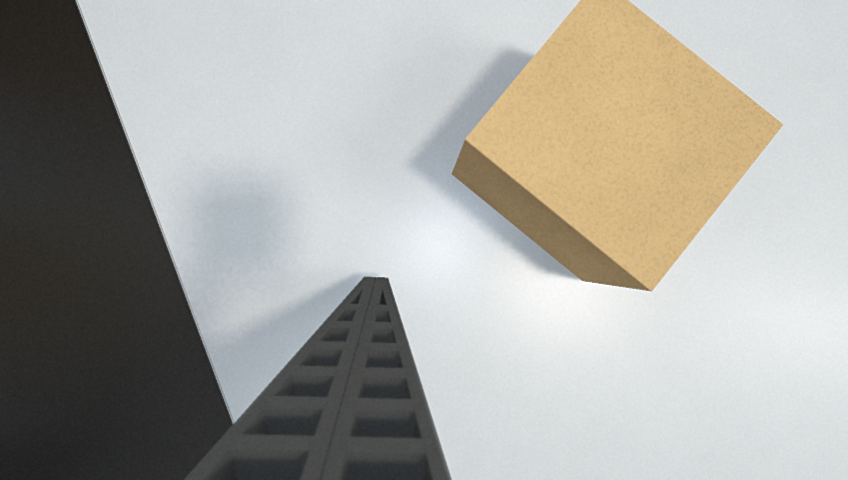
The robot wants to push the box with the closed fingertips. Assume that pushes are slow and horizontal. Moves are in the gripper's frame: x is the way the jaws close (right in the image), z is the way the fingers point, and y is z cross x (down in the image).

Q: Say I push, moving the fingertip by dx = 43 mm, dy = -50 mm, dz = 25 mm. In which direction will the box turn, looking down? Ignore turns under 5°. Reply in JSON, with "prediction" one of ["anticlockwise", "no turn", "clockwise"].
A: {"prediction": "clockwise"}
